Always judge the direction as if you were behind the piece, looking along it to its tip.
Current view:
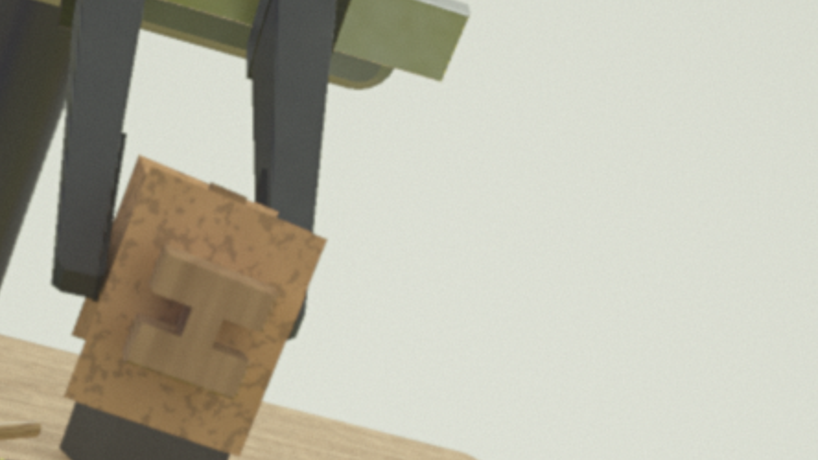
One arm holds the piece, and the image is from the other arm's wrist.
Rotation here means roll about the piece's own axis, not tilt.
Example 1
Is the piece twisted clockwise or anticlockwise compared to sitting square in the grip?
anticlockwise

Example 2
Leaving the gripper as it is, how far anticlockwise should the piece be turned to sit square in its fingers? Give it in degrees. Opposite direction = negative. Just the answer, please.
-8.5
